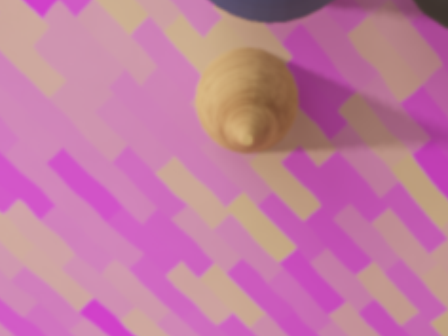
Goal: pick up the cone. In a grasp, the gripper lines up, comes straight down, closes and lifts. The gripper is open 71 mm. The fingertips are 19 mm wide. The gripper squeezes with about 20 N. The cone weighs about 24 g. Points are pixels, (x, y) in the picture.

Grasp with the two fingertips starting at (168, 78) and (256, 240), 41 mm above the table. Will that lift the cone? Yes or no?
No
